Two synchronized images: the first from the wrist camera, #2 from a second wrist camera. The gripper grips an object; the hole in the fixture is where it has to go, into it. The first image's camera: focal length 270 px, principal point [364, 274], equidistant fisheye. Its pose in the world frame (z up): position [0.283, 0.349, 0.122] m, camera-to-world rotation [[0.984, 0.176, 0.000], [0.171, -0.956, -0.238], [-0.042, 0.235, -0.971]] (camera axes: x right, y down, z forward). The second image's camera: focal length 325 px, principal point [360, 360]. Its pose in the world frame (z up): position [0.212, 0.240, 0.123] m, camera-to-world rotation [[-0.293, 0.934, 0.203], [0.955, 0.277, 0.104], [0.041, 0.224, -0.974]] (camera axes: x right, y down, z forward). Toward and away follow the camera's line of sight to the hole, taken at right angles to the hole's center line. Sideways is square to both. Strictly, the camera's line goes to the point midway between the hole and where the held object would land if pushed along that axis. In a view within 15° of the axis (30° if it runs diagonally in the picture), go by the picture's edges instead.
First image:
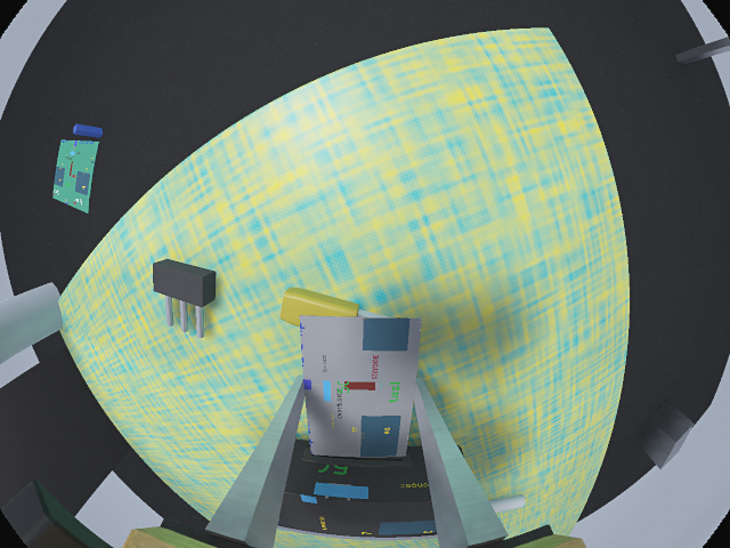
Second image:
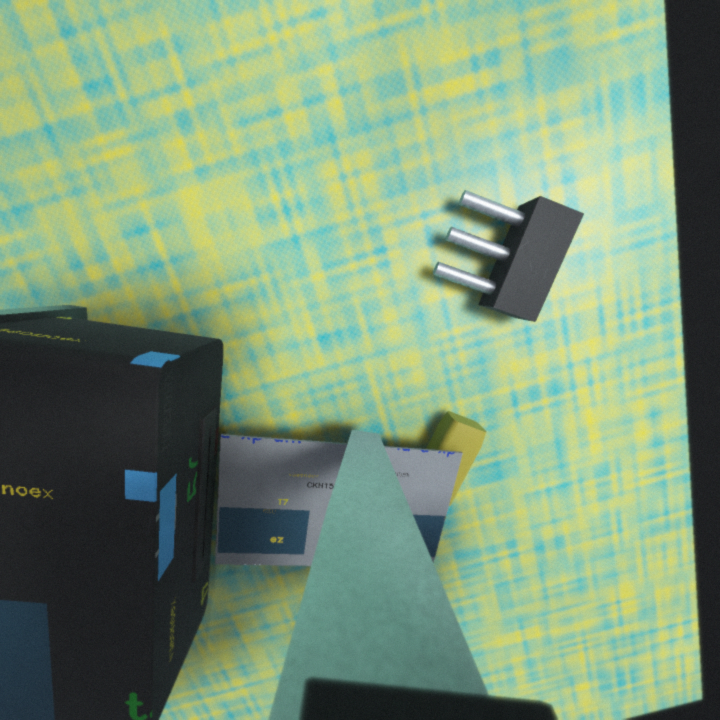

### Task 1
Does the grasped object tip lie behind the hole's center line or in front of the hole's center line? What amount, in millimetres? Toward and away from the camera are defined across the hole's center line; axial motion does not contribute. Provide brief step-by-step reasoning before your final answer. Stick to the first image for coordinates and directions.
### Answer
The first image: tip at [358, 456], hole at [357, 458]
The second image: tip at [217, 503], hole at [206, 495]
Let g be the gap along the axis, d the offset away from the first image's camera, and s the offset to the right in the first image
s ≈ 0.7 mm
In the first image it looks 1.2 mm out along the axis: 0.6 g + 0.8 d = 1.2
In the second image it looks 4.3 mm out along the axis: 0.96 g + 0.22 d + 0.18 s = 4.3
Solving: g = 4.8 mm, d = -2.1 mm
So: In front, 2.1 mm
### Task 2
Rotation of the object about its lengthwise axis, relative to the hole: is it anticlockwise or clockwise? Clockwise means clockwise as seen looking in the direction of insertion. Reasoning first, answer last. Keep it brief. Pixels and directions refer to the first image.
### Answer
Across its tip, its midline runs from [313, 454] to [403, 456]
Matched to the hole, that would run from [314, 452] to [403, 457]
So it's rolled about 3° anticlockwise
So: Anticlockwise
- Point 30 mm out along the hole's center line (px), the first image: [357, 425]
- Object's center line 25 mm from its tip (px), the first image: [358, 425]
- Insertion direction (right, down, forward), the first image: [-0.03, 0.97, 0.24]
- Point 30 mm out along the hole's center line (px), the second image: [290, 504]
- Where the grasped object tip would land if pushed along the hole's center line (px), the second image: [203, 501]
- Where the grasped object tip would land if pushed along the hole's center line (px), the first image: [358, 461]
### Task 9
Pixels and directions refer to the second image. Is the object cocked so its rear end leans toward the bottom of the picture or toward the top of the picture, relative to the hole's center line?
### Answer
Up
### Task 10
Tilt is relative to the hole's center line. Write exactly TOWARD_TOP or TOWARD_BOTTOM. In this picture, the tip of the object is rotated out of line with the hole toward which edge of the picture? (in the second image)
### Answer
TOWARD_BOTTOM
